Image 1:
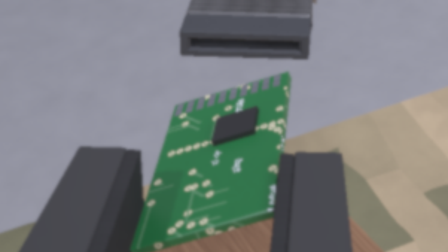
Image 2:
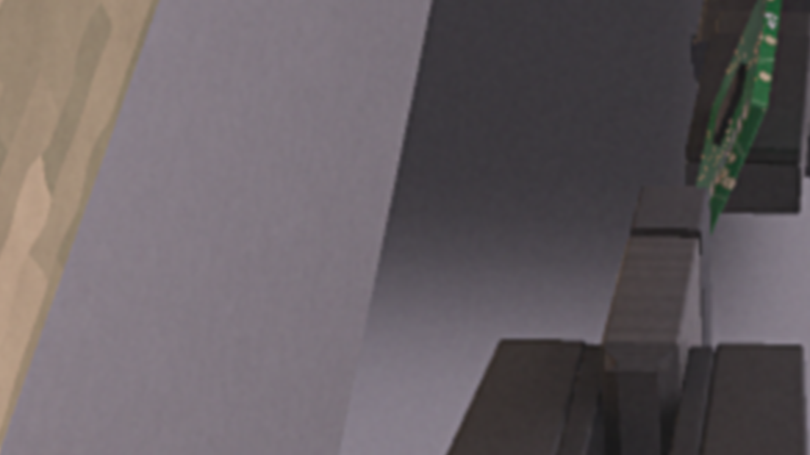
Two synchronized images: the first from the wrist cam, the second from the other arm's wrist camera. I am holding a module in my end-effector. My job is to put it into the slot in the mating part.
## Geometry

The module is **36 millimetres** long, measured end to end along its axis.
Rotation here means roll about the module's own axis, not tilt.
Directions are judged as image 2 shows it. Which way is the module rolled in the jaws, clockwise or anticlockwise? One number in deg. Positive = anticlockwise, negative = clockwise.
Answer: -21

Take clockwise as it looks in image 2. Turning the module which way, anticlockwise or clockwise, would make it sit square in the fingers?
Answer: Anticlockwise

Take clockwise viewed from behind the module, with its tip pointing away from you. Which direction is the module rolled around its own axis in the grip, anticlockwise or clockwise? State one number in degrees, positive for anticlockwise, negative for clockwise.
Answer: 21

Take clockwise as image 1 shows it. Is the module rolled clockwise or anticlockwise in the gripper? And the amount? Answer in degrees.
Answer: Anticlockwise, 21 degrees
